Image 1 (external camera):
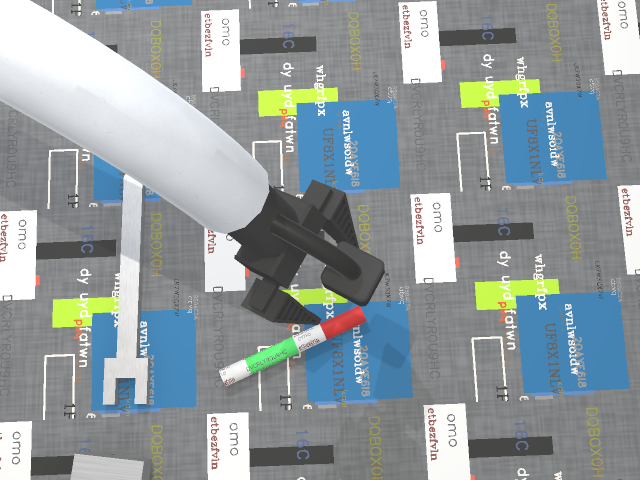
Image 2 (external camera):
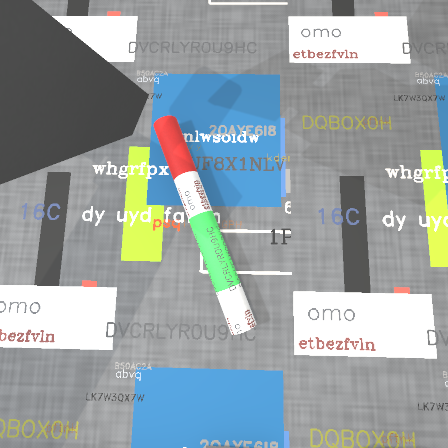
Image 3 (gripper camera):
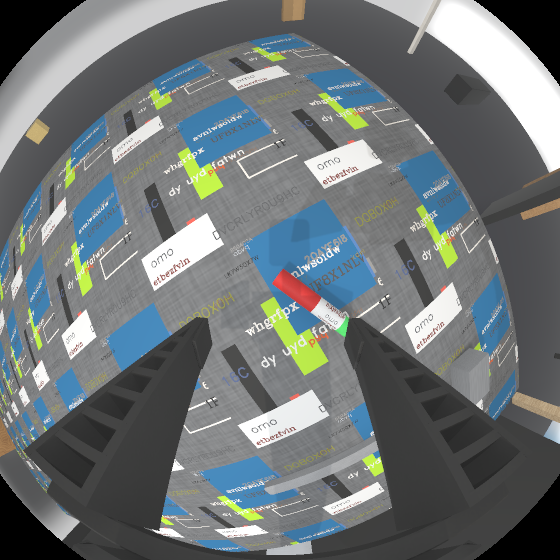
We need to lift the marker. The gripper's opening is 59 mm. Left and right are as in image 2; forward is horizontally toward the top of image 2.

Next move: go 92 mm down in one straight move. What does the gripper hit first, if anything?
The marker
